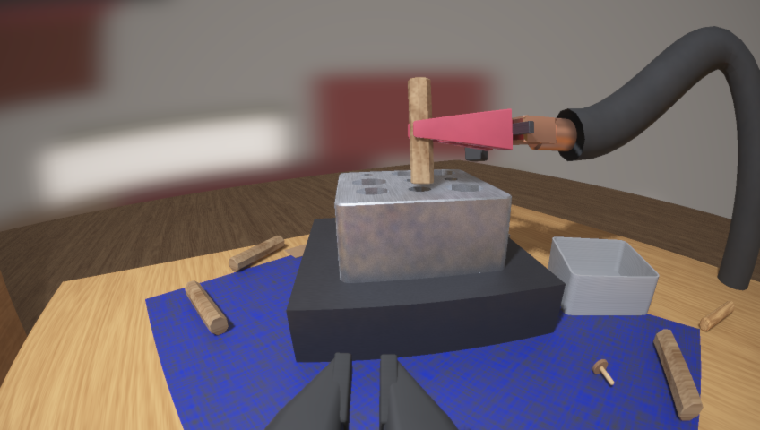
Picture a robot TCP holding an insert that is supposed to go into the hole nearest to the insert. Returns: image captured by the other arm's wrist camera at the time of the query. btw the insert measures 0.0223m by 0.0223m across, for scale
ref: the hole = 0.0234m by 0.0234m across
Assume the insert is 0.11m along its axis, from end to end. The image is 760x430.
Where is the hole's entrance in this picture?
[419, 189]
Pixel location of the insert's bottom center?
[422, 183]
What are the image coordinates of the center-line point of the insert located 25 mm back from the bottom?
[421, 159]
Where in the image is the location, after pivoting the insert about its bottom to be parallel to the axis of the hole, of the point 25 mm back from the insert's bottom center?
[422, 159]
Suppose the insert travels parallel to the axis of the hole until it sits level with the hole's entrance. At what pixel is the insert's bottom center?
[422, 188]
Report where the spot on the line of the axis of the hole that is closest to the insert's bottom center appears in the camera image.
[419, 184]
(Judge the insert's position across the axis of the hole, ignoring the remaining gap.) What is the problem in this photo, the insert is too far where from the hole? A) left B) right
B
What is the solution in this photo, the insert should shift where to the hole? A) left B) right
A
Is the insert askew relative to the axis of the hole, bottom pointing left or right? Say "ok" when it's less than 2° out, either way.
ok
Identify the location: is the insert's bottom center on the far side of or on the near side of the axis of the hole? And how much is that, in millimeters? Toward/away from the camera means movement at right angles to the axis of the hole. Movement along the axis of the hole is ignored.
Unclear from this view: probably between 13.0 mm to the near side and 8.0 mm to the far side. I'd look again from closer, or from another side.
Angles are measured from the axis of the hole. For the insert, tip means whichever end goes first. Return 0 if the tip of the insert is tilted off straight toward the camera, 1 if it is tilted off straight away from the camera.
0
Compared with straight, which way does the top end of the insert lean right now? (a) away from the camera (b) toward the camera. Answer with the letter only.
a
